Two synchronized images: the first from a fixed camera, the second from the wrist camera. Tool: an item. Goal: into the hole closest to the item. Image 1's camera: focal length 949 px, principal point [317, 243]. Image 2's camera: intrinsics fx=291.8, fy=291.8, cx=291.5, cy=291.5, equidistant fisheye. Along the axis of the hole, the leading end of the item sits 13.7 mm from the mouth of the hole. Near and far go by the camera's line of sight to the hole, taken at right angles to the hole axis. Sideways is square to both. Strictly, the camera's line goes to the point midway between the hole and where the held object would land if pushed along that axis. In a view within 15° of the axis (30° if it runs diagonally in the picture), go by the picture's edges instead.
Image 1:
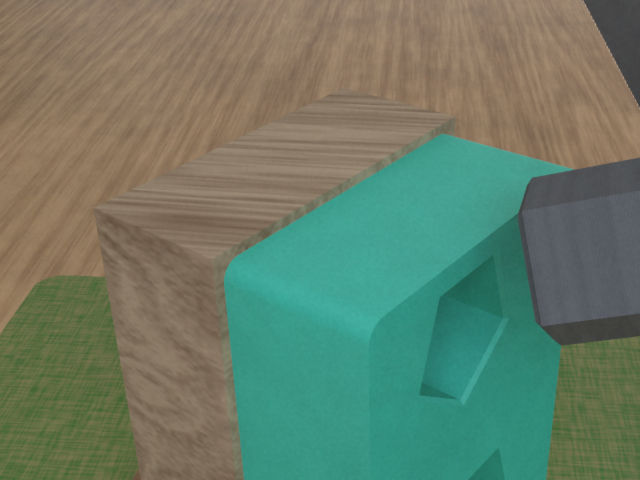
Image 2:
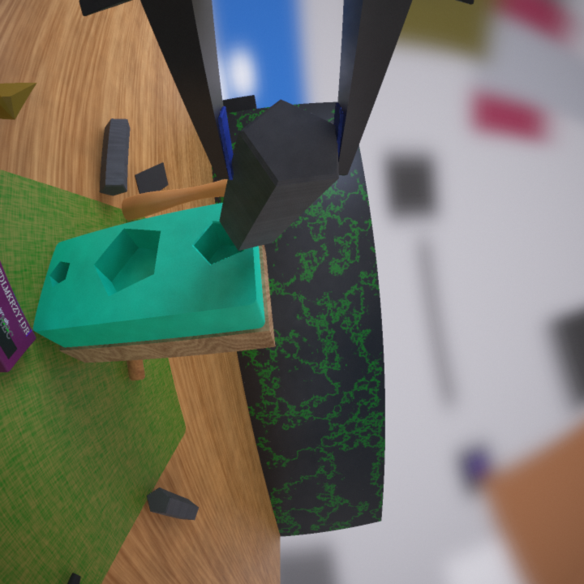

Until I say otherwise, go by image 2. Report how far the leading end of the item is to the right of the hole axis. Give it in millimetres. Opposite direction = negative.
20.8
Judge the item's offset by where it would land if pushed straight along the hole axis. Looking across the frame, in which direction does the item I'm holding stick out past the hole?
To the right.
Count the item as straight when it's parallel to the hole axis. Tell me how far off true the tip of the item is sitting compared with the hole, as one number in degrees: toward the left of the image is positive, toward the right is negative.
10°
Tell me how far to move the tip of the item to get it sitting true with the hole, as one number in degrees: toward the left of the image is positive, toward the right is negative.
-10°
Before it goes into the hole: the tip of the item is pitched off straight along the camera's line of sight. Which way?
Away from the lens
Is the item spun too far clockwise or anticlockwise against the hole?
clockwise
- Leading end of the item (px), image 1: [536, 264]
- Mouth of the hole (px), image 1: [467, 335]
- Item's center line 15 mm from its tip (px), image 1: [614, 252]
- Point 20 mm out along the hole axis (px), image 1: [550, 369]
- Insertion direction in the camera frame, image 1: [-0.77, -0.30, 0.57]
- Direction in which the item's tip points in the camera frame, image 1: [-0.92, 0.16, 0.36]
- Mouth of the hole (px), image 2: [219, 240]
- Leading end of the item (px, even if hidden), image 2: [249, 224]
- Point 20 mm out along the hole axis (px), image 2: [211, 220]
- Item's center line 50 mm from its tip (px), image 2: [266, 191]
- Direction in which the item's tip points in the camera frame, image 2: [-0.29, 0.07, 0.95]
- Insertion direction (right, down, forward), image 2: [0.05, 0.46, 0.89]
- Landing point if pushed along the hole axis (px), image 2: [252, 237]
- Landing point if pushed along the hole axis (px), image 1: [477, 243]
